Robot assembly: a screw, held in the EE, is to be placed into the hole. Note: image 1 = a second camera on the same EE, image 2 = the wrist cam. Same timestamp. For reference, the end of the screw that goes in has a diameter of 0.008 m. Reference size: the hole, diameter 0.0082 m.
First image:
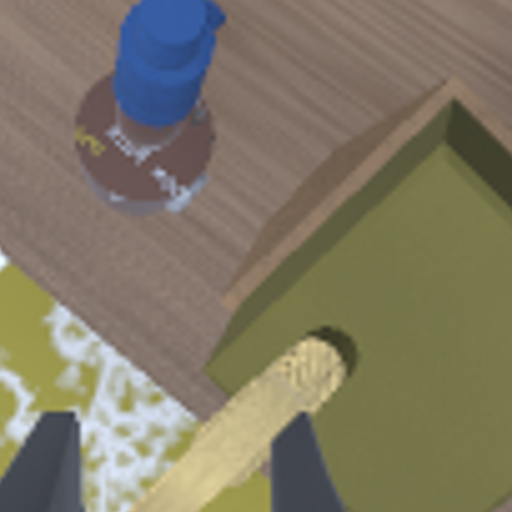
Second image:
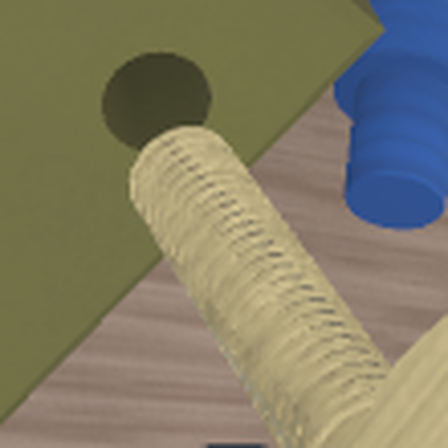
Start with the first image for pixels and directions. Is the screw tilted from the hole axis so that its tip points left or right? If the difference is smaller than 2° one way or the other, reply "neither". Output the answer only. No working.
Right
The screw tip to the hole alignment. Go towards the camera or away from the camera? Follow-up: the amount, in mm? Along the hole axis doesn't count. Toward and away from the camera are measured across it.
1 mm away
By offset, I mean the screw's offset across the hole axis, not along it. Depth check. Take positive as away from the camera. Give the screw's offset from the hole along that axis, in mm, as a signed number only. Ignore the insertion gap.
-1
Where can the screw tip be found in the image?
[315, 366]
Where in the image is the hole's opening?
[328, 355]
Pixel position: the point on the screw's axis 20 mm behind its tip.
[259, 419]
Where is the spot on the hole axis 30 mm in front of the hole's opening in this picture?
[296, 447]
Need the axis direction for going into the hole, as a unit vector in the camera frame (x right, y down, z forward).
[0.14, -0.27, 0.95]
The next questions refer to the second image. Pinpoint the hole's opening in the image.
[156, 102]
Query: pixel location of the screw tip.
[180, 173]
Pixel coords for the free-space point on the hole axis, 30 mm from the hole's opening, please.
[219, 336]
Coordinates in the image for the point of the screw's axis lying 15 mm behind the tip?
[259, 292]
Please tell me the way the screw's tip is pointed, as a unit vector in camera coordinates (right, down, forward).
[-0.36, -0.30, 0.88]
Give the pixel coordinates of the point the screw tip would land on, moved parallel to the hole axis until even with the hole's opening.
[165, 119]
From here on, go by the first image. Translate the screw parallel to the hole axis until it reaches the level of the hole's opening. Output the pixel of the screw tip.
[323, 344]
